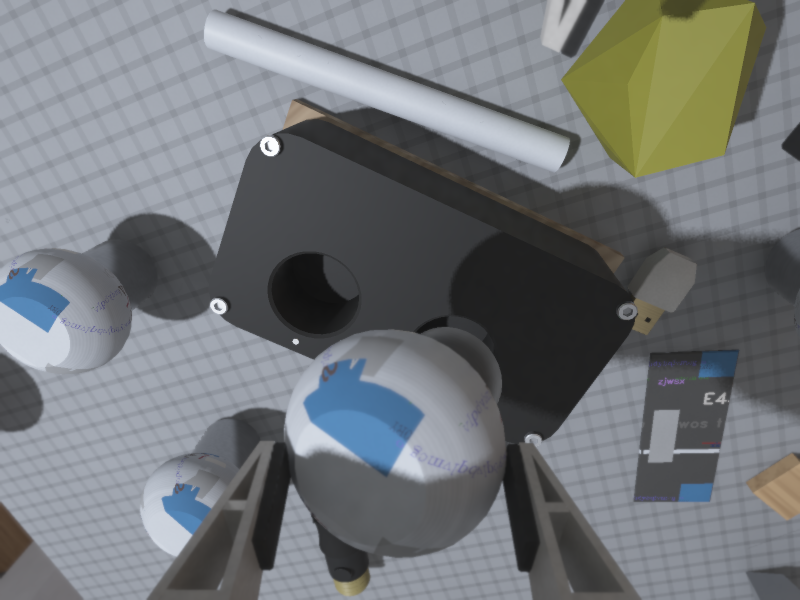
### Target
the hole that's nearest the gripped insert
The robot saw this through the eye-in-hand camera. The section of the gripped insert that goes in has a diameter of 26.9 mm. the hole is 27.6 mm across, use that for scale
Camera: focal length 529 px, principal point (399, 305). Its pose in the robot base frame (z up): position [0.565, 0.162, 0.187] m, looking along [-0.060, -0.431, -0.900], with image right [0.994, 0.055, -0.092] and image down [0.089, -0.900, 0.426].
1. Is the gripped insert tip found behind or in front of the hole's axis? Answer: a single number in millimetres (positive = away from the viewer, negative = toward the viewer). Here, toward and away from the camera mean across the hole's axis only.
-12
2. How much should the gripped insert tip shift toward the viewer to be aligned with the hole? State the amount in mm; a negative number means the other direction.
-12
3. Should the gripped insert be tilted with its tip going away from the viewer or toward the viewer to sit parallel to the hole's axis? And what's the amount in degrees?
13° toward
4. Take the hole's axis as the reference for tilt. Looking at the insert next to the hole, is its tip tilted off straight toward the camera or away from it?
Its tip is tilted off away from the camera.
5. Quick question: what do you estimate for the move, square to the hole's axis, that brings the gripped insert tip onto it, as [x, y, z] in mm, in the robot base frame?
[0.7, -11.6, 0.0]
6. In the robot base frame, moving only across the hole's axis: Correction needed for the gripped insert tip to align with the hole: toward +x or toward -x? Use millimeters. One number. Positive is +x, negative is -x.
1
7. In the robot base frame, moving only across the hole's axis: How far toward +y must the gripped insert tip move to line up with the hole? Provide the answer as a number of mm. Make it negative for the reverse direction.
-12
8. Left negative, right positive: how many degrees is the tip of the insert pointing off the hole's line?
17°
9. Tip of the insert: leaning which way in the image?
Right
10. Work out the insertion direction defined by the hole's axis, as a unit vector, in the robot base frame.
[0.00, 0.00, -1.00]
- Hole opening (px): (451, 356)
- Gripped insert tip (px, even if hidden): (452, 374)
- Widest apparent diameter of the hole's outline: 87 px
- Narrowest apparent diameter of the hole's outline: 74 px
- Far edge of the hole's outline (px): (451, 392)
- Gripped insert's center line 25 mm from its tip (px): (418, 412)
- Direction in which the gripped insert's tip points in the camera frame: [0.39, -0.21, 0.90]
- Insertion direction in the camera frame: [0.09, -0.43, 0.90]
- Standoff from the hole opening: 29 mm
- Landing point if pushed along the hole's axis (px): (452, 323)
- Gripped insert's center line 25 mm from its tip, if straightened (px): (452, 437)
